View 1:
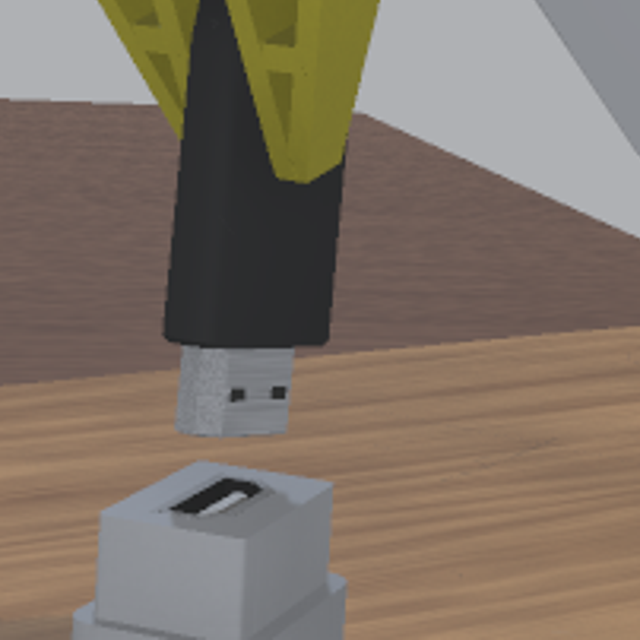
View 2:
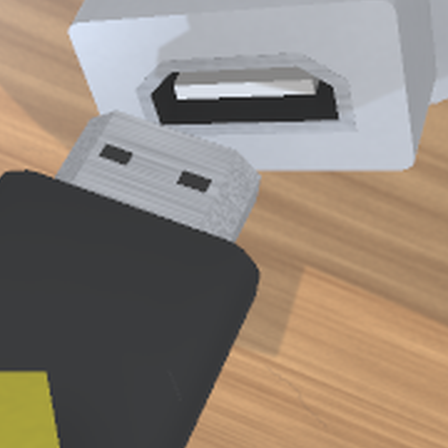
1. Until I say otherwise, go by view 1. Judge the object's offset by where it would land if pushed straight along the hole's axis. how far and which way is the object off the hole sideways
1 mm right

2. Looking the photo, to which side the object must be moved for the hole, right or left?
Left

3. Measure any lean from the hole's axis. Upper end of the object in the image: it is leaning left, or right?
right

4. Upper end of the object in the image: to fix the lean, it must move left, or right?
left

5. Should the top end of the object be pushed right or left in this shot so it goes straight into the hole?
Left.

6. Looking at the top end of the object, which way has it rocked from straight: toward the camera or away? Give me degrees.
Away from the camera, 5°

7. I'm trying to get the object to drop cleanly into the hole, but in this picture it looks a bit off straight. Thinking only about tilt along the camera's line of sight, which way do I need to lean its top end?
Toward the camera

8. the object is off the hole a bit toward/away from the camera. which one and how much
away, 3 mm
